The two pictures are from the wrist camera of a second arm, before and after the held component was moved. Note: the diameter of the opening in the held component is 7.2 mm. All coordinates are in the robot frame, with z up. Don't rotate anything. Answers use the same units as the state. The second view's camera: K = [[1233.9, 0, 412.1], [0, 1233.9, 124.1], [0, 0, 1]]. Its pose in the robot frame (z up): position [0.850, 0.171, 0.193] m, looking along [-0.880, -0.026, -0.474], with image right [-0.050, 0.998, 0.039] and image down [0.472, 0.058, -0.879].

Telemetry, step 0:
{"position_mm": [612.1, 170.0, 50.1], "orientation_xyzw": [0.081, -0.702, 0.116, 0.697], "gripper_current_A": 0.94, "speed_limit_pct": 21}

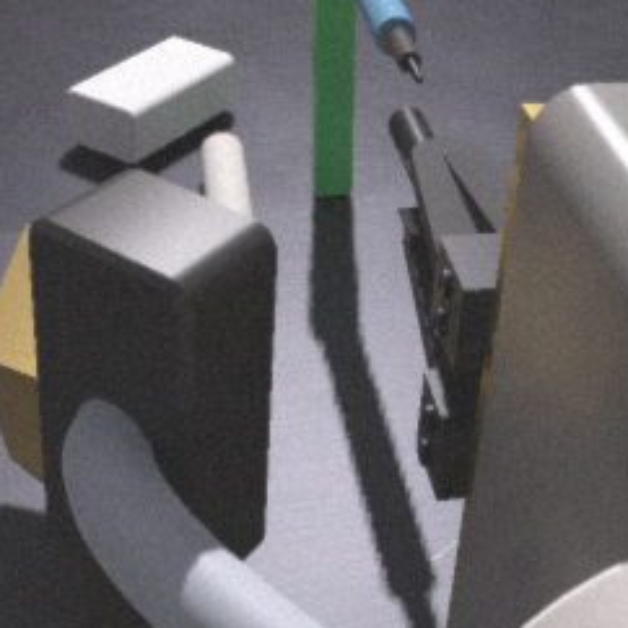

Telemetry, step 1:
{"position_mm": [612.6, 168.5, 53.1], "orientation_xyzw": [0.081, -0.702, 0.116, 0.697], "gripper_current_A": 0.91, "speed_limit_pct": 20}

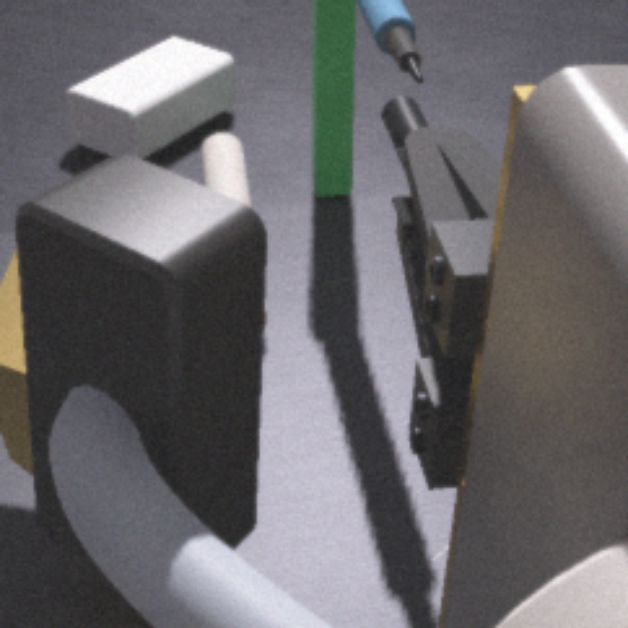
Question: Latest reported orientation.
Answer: [0.081, -0.702, 0.116, 0.697]
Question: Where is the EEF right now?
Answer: [612.6, 168.5, 53.1]
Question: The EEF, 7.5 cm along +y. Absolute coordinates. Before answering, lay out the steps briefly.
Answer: Now at [612.6, 168.5, 53.1]
Move by [0.0, 75.0, 0.0]
x: 612.6 + 0.0 = 612.6
y: 168.5 + 75.0 = 243.5
z: 53.1 + 0.0 = 53.1
So: [612.6, 243.5, 53.1]
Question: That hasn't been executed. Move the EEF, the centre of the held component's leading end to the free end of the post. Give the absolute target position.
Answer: [608.3, 172.6, 60.1]
